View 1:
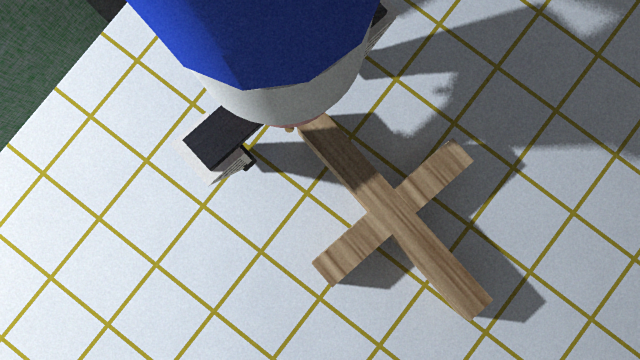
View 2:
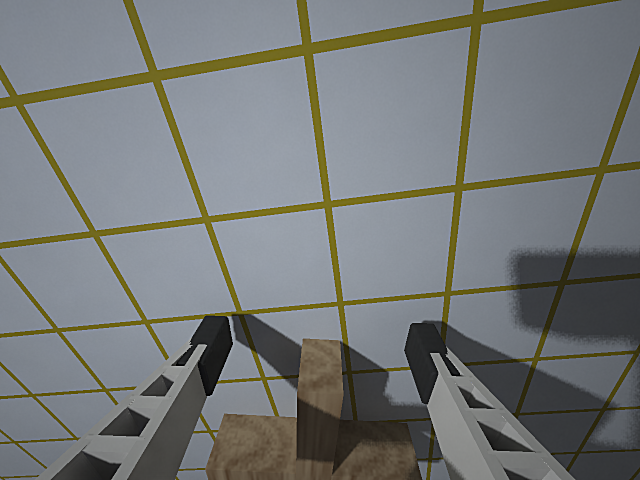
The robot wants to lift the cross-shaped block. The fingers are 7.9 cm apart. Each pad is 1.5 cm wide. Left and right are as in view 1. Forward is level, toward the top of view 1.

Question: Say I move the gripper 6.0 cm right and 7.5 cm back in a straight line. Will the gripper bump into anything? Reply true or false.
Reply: true
